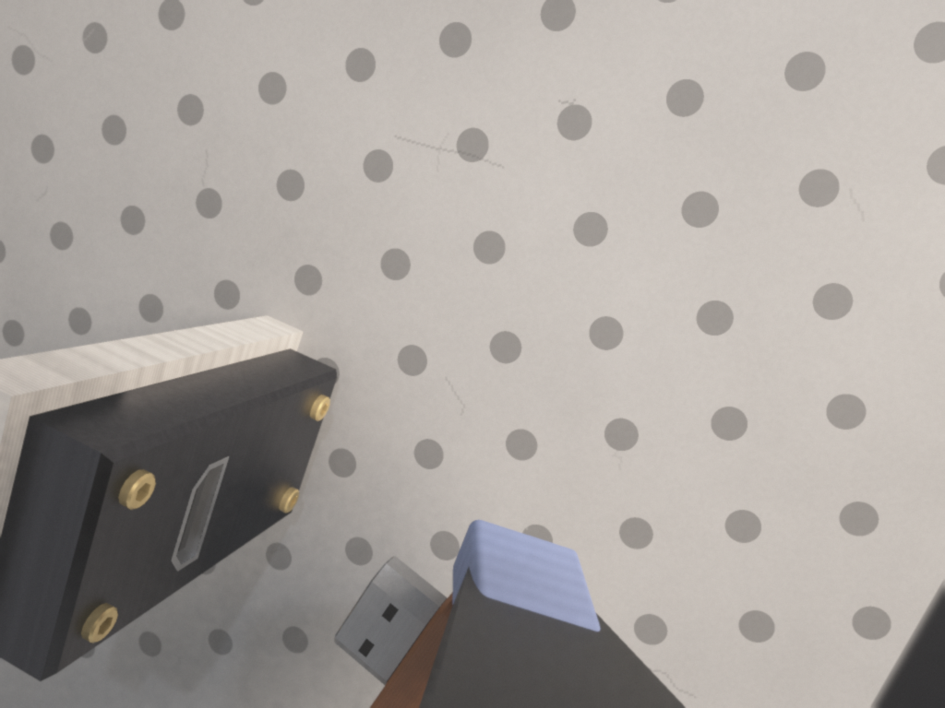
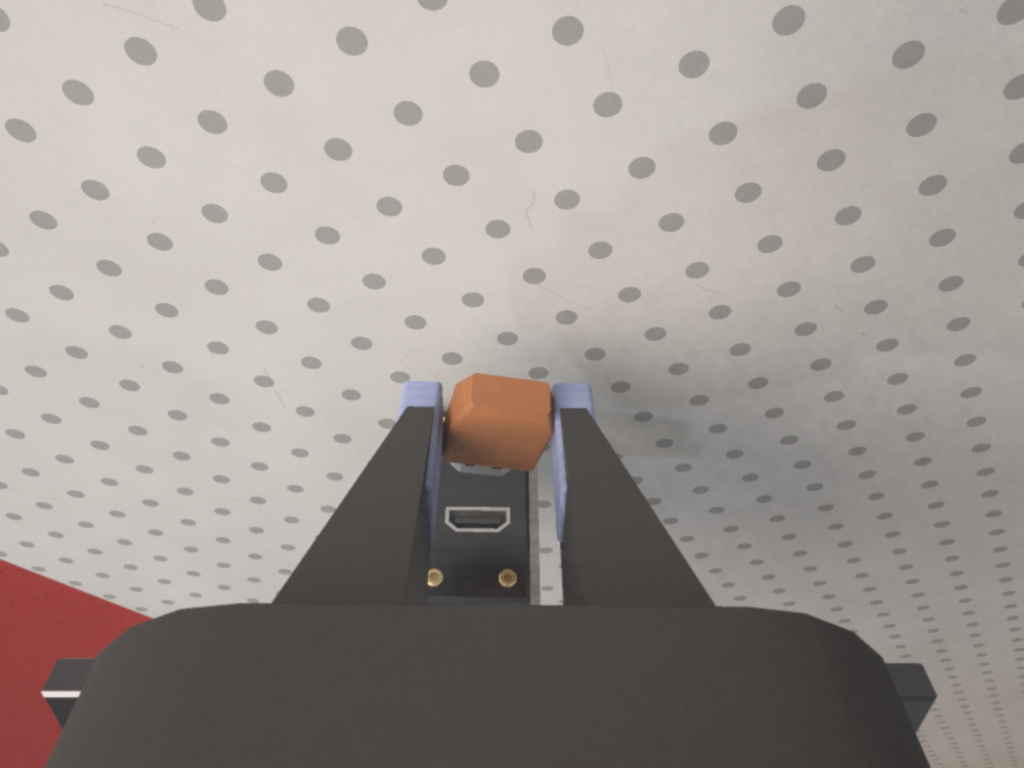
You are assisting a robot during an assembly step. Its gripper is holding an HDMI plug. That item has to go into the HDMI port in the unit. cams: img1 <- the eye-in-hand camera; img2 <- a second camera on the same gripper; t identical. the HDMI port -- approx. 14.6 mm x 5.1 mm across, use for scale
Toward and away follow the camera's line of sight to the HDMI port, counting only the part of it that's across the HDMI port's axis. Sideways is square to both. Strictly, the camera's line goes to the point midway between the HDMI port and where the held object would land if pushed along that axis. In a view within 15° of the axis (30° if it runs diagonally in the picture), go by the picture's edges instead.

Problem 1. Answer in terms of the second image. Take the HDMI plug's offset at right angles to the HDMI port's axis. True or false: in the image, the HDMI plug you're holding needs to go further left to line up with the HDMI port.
True
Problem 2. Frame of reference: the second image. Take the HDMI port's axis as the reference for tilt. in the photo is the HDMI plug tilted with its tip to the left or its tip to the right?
left
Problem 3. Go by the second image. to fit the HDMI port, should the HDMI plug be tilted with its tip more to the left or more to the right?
right
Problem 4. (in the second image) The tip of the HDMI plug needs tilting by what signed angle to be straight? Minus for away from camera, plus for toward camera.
+4°
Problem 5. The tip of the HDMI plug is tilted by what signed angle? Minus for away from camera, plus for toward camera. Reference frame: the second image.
-4°
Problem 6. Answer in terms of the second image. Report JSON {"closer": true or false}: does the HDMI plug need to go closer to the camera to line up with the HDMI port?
{"closer": true}
